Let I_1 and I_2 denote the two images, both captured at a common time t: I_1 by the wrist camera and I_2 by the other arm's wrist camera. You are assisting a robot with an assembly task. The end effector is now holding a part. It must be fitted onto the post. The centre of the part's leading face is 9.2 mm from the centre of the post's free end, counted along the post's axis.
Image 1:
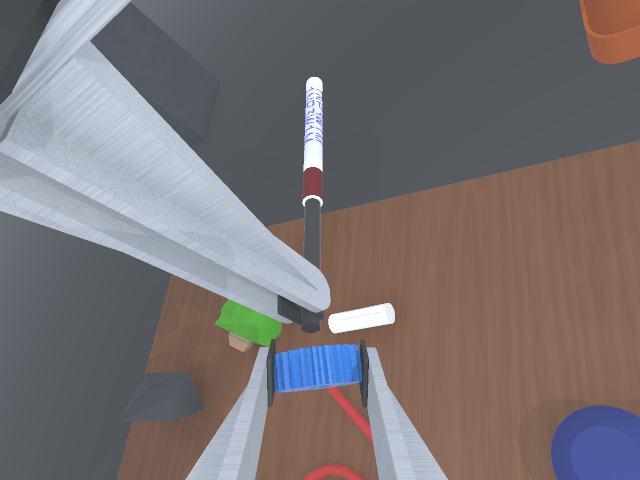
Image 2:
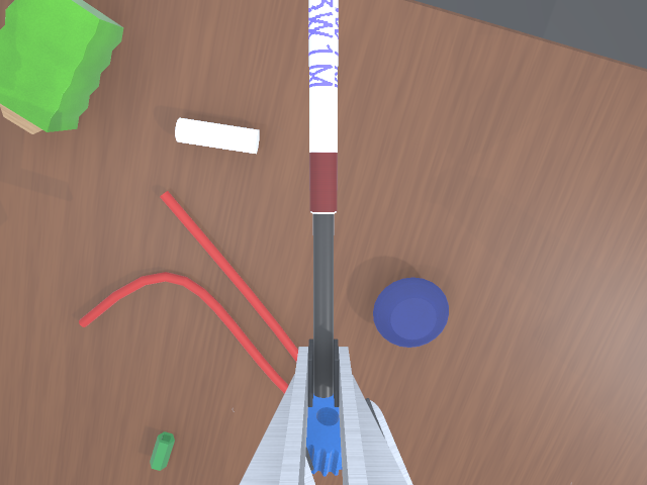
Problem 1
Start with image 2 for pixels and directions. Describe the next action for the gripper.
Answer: Swing the part's rear end 6 deg right and 20 deg toward the camera, pivoting on its leading end. Shift the part 1.5 mm left and 1.1 mm toward the camera. Then guide it straight on.
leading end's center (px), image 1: [315, 351]
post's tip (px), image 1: [310, 328]
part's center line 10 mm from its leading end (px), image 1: [319, 381]
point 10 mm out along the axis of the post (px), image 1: [310, 354]
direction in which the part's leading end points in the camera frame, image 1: [-0.12, -0.93, 0.34]
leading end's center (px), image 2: [327, 416]
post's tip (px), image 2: [323, 393]
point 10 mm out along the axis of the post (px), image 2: [323, 420]
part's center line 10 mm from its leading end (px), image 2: [324, 435]
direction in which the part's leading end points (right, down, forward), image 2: [0.11, -0.88, -0.47]
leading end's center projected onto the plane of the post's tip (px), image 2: [327, 391]
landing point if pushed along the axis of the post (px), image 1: [315, 328]

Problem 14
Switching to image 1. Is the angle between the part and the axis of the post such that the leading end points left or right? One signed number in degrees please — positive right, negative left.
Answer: -7

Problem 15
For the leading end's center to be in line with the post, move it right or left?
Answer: left
